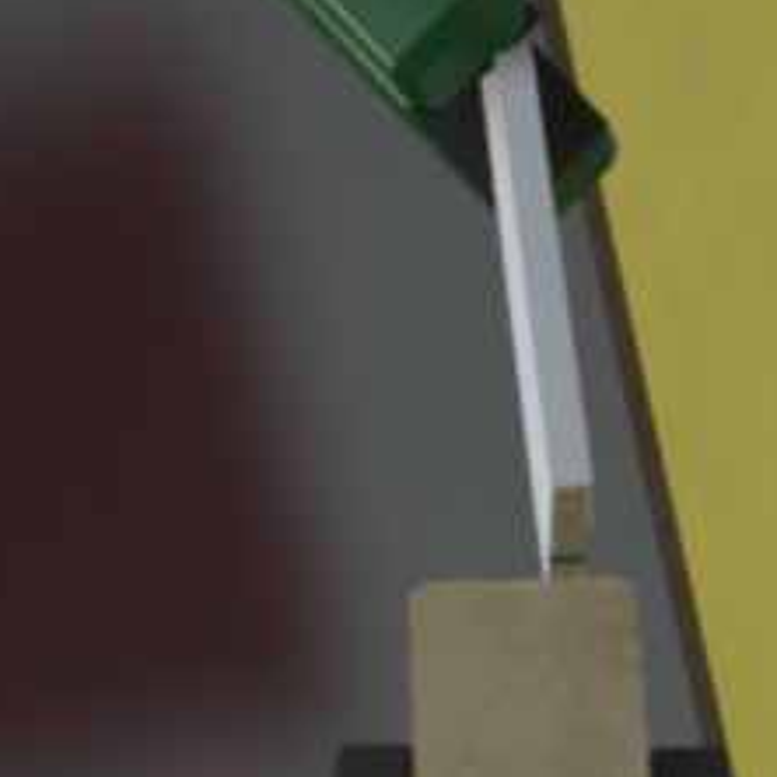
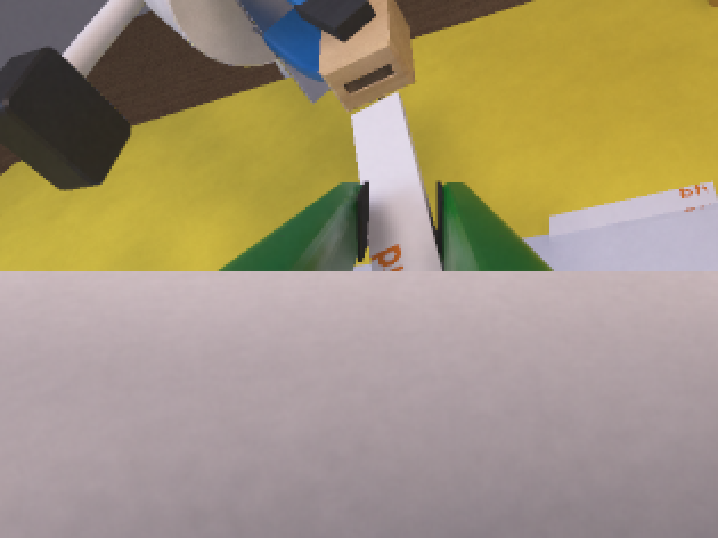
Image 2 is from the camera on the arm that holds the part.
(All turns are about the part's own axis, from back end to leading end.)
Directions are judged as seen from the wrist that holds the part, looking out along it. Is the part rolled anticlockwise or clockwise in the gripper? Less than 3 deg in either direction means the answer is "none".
Anticlockwise
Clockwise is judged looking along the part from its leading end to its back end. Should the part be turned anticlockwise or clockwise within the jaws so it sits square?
Anticlockwise
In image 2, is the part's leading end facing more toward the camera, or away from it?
Away
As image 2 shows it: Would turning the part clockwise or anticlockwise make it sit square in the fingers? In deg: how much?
25 deg clockwise
